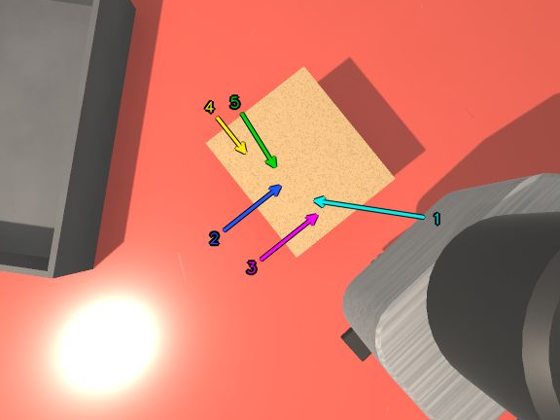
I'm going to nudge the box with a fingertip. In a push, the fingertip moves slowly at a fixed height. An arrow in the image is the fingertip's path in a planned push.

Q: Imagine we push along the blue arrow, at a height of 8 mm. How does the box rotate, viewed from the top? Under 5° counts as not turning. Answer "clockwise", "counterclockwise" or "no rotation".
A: no rotation
